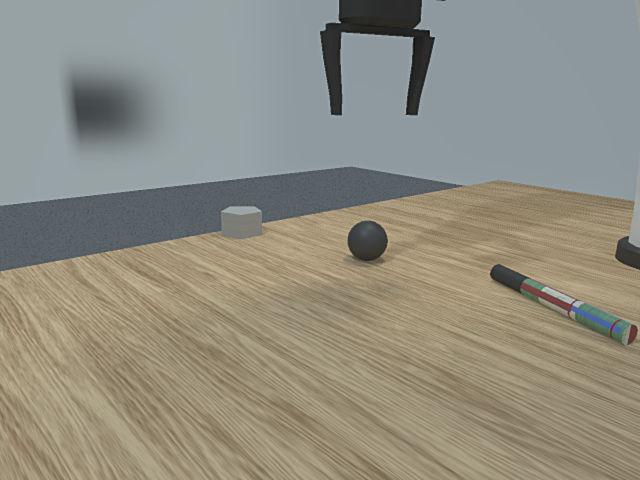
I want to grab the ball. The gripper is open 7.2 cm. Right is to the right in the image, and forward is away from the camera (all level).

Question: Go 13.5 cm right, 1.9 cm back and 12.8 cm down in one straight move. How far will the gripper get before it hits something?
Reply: All the way
